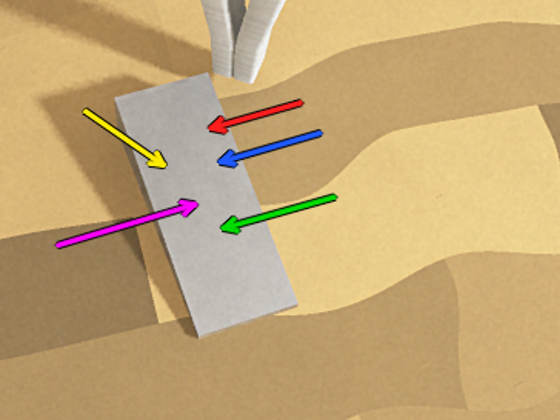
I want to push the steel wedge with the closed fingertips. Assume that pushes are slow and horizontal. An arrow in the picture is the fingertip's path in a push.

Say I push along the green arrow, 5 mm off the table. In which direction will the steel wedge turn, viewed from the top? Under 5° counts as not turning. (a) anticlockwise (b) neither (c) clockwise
c
